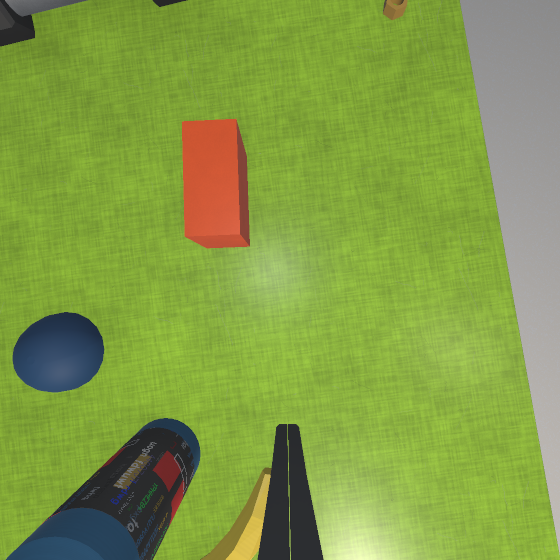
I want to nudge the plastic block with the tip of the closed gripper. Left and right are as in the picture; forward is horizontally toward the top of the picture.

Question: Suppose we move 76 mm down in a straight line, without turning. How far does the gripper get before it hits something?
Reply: All the way
